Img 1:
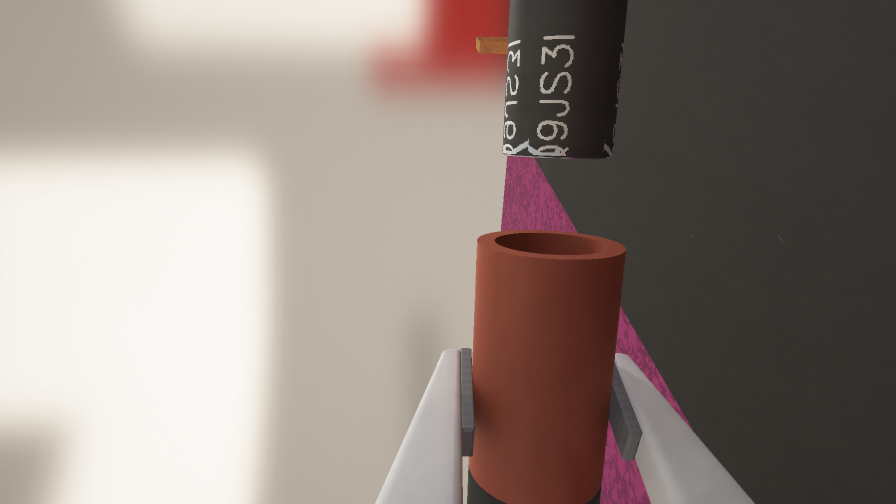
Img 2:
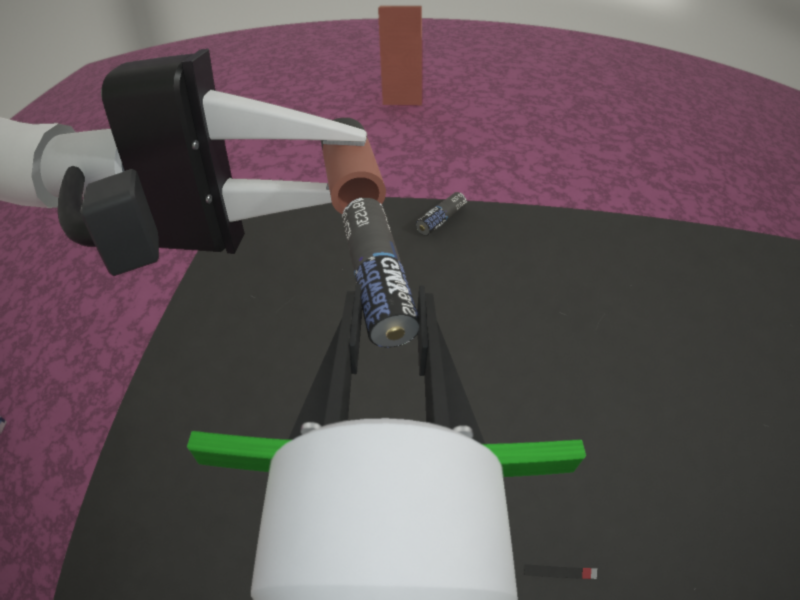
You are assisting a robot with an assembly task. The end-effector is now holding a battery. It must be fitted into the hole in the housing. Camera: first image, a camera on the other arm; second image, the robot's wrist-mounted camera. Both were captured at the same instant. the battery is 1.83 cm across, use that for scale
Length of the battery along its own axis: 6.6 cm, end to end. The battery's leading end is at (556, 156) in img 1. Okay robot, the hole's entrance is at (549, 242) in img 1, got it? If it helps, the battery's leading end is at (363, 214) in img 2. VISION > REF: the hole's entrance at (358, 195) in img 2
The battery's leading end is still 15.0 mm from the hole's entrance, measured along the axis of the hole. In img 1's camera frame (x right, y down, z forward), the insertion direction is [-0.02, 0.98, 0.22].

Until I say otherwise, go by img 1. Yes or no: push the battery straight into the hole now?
Yes. It's lined up and straight, so slide it straight in.
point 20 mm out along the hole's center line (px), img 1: (557, 126)
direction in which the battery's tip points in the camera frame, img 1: [-0.03, 0.98, 0.22]
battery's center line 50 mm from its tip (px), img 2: (386, 299)
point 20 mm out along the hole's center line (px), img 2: (365, 221)
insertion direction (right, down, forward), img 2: [-0.22, -0.73, 0.64]
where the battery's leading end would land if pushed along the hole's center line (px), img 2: (358, 195)
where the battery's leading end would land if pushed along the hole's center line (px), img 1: (550, 243)
